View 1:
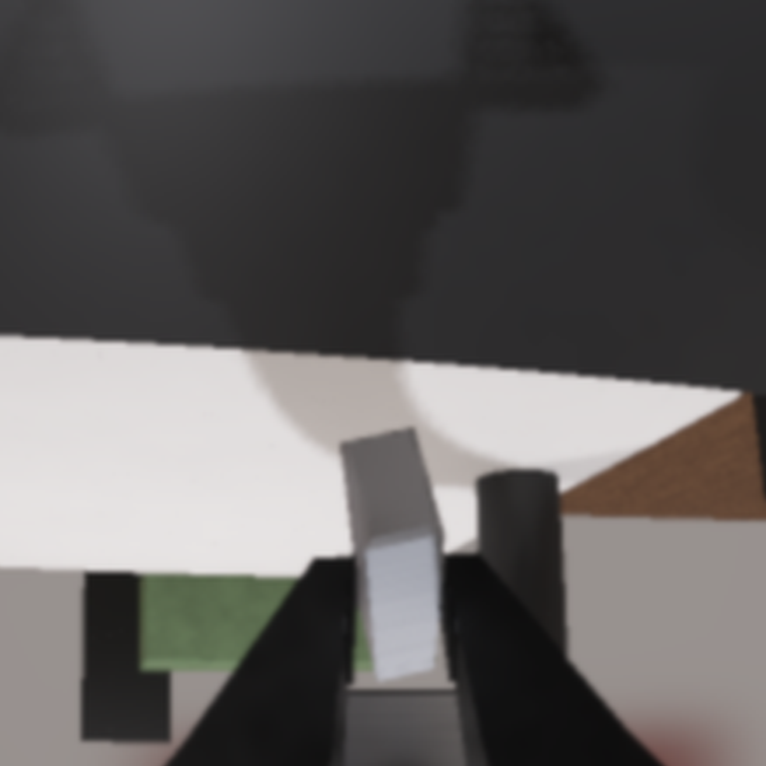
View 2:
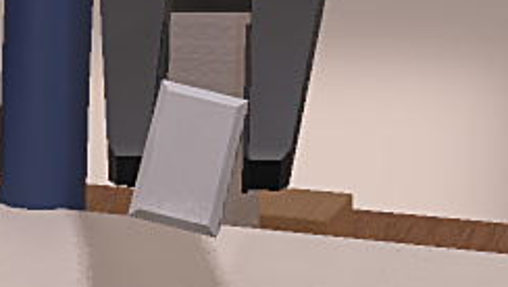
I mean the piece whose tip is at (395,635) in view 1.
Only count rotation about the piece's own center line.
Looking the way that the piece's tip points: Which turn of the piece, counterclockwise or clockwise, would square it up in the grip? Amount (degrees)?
clockwise, 12°
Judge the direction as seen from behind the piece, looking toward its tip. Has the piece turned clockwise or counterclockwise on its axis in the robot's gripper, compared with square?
counterclockwise
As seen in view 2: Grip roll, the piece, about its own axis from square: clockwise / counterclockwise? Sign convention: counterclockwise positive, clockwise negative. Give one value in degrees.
-12
